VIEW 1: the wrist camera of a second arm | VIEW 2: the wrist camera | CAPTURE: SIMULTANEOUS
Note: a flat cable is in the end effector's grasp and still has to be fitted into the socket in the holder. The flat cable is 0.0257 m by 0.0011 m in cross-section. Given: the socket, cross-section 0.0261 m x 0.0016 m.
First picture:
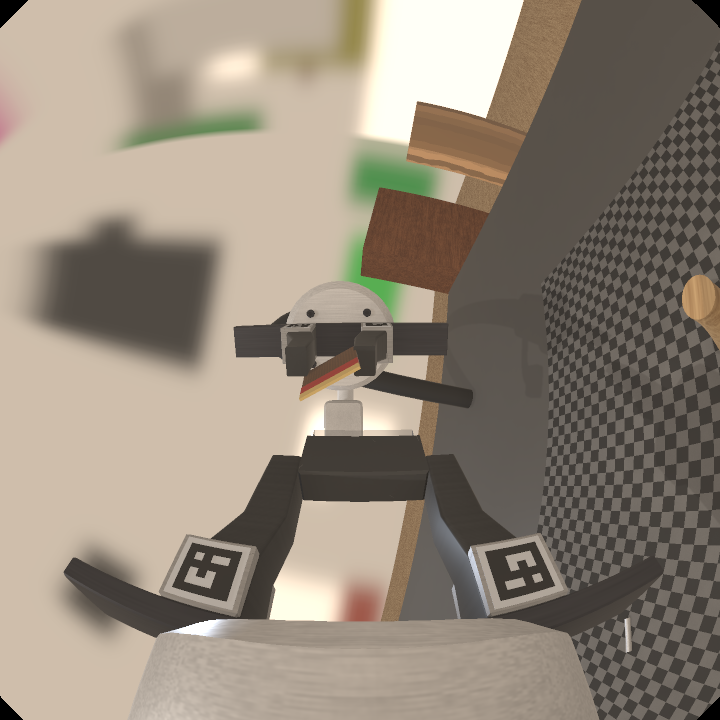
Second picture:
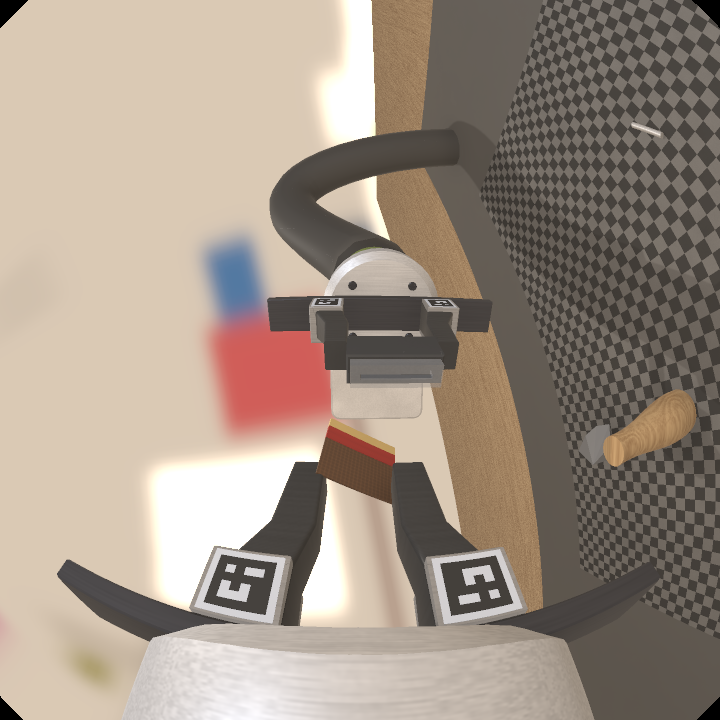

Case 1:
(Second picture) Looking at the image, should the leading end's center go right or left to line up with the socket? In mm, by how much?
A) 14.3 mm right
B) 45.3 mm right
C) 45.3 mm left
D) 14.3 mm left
A
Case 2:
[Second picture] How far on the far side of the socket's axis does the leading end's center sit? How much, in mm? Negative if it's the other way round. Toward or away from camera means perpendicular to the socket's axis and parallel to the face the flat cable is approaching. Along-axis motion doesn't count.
14.8
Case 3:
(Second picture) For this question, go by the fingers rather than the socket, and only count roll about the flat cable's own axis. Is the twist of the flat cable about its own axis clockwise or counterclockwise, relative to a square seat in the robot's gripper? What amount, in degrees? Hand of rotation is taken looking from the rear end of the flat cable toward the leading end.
Clockwise, 28.2°
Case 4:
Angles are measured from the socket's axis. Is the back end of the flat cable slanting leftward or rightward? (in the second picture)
It slants leftward.
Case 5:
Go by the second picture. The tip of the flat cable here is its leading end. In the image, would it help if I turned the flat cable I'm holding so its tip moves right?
No
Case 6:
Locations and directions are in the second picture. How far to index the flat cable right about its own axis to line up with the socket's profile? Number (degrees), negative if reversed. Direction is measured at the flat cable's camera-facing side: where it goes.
-28.3
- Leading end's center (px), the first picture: [329, 384]
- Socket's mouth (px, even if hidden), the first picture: [363, 441]
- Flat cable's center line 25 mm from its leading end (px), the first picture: [329, 360]
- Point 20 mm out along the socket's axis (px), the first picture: [363, 412]
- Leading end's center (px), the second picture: [363, 434]
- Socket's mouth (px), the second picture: [397, 376]
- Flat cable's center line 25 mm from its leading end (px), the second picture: [356, 488]
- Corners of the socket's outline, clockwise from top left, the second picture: [360, 375], [432, 374], [432, 378], [360, 378]
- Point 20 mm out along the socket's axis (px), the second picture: [404, 409]
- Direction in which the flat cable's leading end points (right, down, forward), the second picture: [0.09, -0.44, 0.89]
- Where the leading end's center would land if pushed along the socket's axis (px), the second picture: [362, 414]
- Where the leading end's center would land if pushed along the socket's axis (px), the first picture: [325, 400]
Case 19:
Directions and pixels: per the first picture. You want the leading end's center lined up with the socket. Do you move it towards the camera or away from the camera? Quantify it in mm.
Away, 15.1 mm
